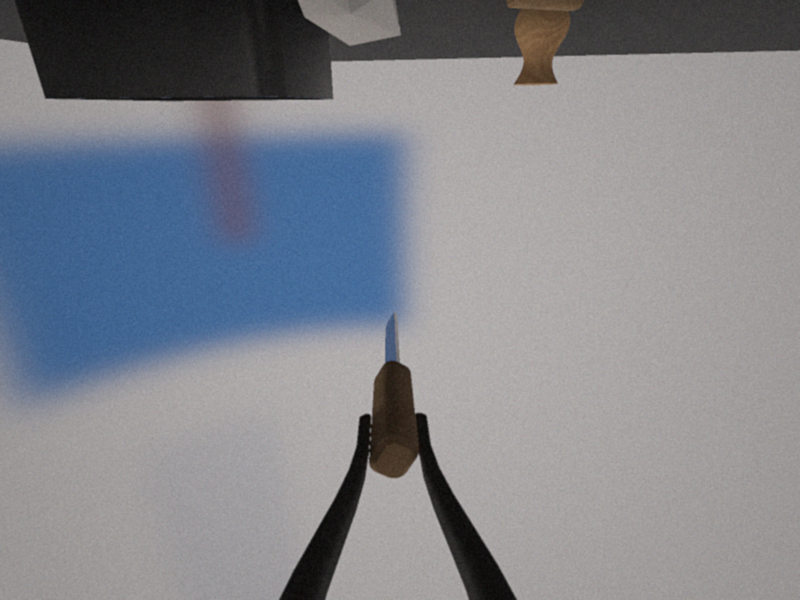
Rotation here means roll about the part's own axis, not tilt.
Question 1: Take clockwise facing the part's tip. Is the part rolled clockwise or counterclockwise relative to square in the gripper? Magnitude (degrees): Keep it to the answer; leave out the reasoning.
30° counterclockwise

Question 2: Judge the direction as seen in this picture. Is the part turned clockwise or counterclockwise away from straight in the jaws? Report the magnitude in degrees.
30° clockwise

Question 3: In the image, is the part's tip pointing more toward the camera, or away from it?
away

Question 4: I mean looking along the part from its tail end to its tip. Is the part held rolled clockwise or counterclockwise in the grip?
clockwise
